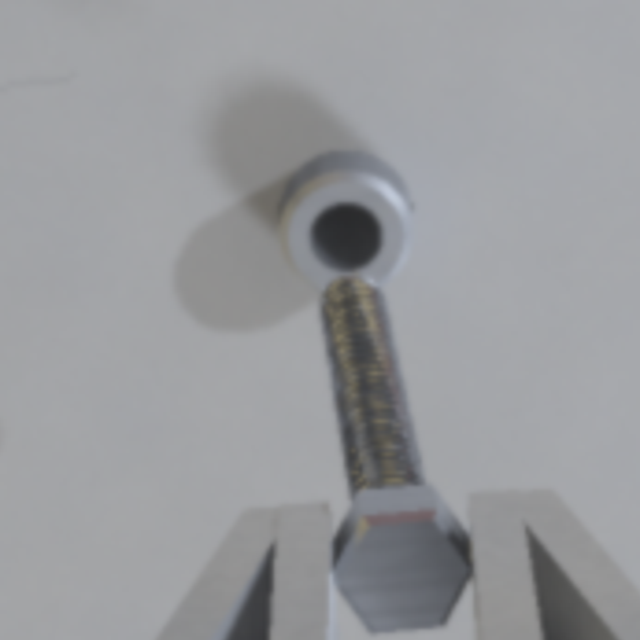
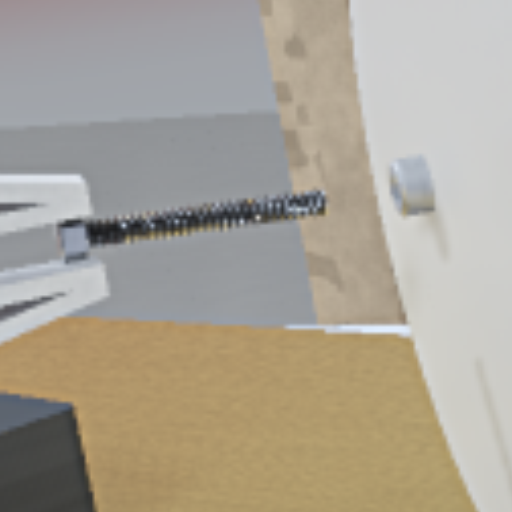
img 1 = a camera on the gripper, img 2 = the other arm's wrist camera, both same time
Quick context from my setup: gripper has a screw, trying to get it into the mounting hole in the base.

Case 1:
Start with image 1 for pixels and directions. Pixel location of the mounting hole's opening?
(346, 237)

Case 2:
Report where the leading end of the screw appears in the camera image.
(352, 304)

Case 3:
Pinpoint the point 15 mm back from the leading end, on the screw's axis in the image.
(378, 441)

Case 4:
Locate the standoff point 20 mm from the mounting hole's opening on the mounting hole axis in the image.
(349, 402)

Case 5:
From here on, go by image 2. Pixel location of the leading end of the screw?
(324, 202)

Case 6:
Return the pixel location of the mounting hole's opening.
(395, 189)

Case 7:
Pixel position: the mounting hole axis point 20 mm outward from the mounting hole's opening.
(206, 226)

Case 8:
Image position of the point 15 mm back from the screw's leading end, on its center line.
(179, 221)

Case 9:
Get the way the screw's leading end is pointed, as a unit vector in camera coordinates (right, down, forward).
[0.92, -0.16, 0.36]

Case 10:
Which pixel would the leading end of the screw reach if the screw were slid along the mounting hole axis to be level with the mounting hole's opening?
(395, 188)

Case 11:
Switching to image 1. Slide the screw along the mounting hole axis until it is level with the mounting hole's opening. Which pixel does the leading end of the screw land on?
(351, 245)

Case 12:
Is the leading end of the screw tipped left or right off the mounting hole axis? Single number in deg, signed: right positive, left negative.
-3

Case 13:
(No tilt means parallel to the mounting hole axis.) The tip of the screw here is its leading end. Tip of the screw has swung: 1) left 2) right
1

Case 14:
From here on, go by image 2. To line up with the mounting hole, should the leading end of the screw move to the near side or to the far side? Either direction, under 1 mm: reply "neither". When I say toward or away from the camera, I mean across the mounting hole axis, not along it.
neither
